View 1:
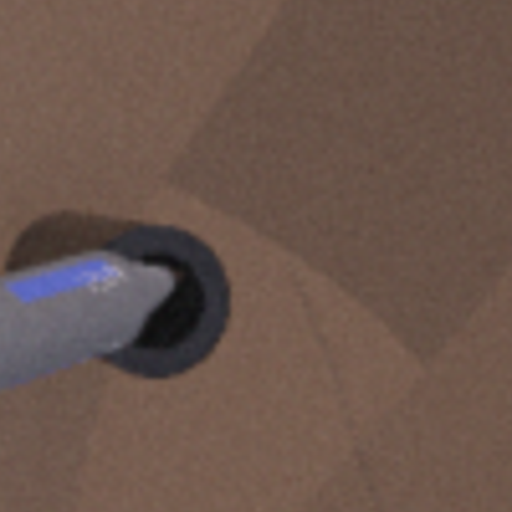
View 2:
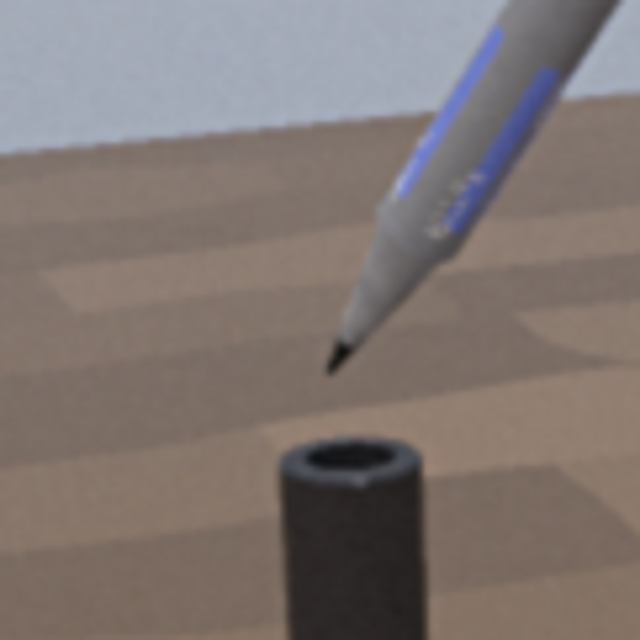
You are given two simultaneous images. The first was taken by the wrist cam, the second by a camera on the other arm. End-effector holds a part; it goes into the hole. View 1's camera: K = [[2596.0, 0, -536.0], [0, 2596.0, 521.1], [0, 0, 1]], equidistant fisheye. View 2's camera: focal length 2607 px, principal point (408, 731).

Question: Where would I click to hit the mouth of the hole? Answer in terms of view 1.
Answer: (157, 301)
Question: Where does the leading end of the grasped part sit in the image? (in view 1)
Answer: (178, 276)
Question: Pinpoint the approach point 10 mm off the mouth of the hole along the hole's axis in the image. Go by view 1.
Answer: (180, 308)
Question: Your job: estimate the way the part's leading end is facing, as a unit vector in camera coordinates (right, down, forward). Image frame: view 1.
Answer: [0.61, -0.20, 0.76]
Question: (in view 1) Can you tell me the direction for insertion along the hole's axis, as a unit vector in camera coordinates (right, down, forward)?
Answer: [0.06, -0.14, 0.99]
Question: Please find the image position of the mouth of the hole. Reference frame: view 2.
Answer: (350, 456)
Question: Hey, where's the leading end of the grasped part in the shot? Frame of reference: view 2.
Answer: (328, 372)
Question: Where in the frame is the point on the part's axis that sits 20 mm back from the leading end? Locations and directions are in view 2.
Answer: (432, 209)
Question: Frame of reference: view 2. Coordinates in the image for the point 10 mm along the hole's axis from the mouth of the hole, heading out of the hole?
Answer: (345, 357)
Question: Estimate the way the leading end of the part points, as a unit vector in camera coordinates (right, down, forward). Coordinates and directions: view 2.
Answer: [-0.49, 0.66, 0.57]
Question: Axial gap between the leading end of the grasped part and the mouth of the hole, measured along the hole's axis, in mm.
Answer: 9.2 mm
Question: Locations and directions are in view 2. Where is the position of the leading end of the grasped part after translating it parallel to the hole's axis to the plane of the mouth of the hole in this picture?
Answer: (333, 464)
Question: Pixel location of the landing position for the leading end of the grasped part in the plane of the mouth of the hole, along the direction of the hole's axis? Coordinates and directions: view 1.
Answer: (157, 271)
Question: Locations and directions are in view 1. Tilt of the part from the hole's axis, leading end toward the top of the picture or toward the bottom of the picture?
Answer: up
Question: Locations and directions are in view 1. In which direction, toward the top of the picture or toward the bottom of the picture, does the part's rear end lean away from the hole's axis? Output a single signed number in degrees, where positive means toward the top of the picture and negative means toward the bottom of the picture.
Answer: -5
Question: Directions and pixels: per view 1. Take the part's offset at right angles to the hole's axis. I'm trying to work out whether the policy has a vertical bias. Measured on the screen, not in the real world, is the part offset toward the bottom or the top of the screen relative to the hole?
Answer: Top
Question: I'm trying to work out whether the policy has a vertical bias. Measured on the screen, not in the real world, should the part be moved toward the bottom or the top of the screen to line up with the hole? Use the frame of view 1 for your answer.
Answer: Bottom
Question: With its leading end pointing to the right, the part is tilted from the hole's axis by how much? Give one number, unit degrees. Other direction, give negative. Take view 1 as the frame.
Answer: 35
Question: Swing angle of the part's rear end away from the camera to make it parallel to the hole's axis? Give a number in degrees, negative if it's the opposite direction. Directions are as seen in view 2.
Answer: 18
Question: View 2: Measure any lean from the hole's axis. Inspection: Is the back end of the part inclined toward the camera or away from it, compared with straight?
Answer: The back end is inclined 18° toward the camera.
